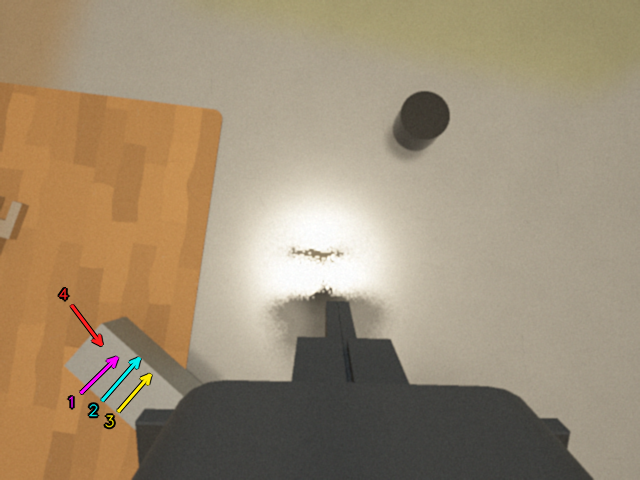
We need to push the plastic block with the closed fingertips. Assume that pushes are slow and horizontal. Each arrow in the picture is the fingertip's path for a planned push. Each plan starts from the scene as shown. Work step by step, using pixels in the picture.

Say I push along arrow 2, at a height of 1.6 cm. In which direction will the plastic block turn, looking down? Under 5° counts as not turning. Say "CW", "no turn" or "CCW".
Center of mass: (143, 380)
Path: (102, 400) to (138, 358)
Looking along the push, its line passes 1.8 cm left of the center of mass.
Pushing on the left turns it clockwise.
Answer: CW

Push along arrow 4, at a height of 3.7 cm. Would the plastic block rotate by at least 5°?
Center of mass: (143, 380)
Path: (72, 305) to (101, 344)
Looking along the push, its line passes 0.1 cm right of the center of mass.
That leaves almost no lever to turn it.
Answer: No.
